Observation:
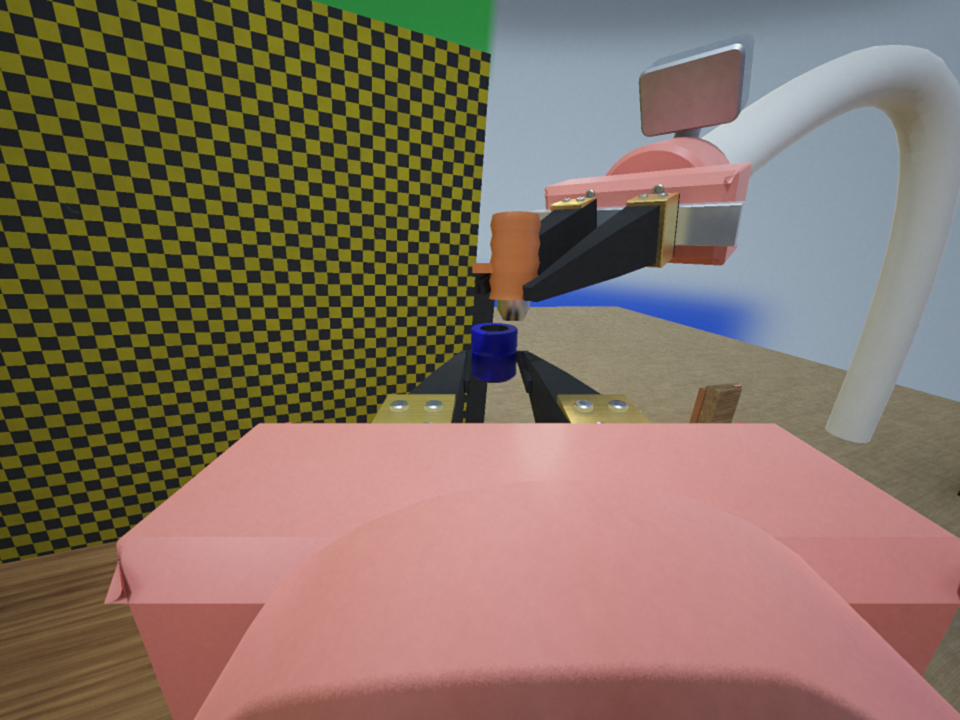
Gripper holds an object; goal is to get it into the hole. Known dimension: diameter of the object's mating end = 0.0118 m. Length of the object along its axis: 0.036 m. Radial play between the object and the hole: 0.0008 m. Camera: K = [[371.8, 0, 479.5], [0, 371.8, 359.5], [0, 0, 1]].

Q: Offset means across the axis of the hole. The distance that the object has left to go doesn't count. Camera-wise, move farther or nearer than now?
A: Farther
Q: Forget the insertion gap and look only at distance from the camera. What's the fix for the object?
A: Move it away from the camera.
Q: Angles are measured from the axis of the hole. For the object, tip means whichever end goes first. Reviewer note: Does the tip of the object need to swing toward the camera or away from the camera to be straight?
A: The tip needs to swing 7° away from the camera.
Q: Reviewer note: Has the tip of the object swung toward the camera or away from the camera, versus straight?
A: The tip has swung 7° toward the camera.
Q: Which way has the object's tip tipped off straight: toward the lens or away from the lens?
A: Toward the lens, by 7°.
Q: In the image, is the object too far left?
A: No
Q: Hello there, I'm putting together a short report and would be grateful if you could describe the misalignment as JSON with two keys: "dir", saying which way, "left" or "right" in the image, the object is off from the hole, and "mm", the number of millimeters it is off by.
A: {"dir": "right", "mm": 8}
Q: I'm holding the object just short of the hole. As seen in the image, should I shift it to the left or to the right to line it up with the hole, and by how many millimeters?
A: To the left, 8 mm
